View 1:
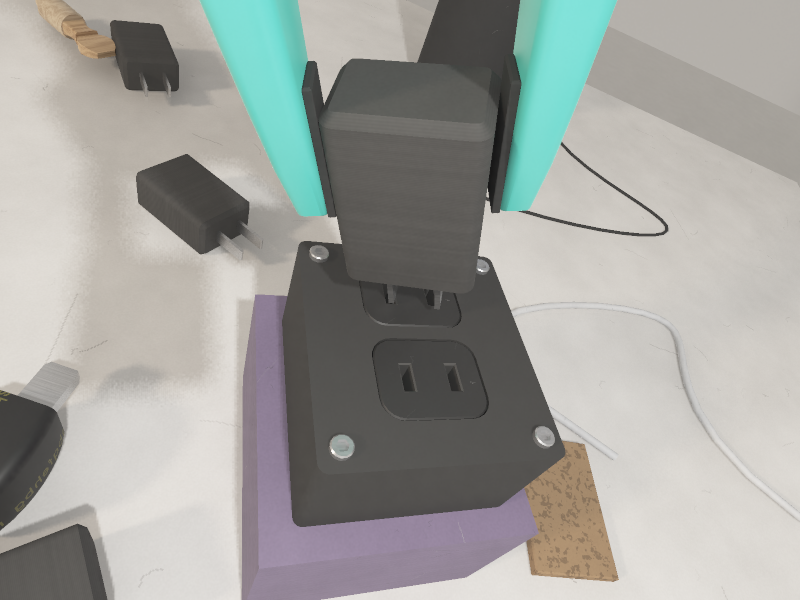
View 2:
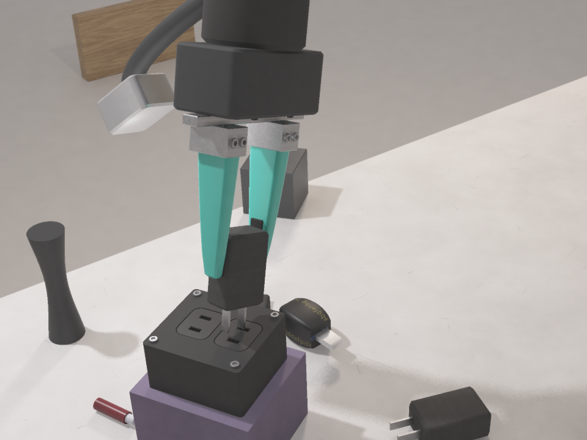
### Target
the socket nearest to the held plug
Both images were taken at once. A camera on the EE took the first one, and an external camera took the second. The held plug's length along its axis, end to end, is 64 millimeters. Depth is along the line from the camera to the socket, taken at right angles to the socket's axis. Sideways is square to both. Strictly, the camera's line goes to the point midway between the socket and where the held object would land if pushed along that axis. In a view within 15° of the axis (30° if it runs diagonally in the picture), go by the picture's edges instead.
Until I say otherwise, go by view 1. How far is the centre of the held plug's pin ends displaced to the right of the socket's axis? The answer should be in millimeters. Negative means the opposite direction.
2.0
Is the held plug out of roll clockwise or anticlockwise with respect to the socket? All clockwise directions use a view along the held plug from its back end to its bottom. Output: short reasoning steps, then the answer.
Across its bottom, its midline runs from [390, 294] to [441, 301]
Matched to the socket, that would run from [390, 301] to [440, 293]
So it's rolled about 21° clockwise
So: Clockwise
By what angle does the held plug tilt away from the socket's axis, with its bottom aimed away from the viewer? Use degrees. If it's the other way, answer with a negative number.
12
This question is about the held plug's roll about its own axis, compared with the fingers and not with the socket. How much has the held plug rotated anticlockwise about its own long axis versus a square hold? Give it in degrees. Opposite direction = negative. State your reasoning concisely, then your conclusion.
Across its bottom, its midline runs from [390, 294] to [441, 301]
Square in the fingers, that would run from [390, 298] to [441, 297]
So it's rolled about 11° clockwise
So: -11
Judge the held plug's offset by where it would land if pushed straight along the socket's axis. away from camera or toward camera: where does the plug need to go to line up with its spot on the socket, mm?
away from camera, 3.1 mm
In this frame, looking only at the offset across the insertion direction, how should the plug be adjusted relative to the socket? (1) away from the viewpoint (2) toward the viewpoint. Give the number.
1
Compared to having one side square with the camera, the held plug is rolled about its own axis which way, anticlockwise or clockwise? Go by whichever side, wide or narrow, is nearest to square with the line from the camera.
Clockwise
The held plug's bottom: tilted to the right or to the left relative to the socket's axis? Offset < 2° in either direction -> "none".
Right
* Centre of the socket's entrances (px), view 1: [410, 293]
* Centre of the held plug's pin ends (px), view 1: [415, 297]
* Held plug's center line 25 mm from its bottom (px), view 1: [414, 236]
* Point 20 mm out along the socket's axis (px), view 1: [434, 244]
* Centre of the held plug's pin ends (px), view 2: [233, 329]
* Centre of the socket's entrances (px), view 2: [238, 334]
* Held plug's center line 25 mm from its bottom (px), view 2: [236, 291]
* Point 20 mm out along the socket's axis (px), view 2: [236, 308]
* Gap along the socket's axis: 2.6 mm
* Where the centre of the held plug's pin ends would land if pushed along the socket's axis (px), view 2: [233, 333]
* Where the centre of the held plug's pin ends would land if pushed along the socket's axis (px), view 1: [412, 303]
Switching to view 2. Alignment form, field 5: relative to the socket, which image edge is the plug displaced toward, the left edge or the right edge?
Left edge
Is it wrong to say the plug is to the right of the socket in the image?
Yes
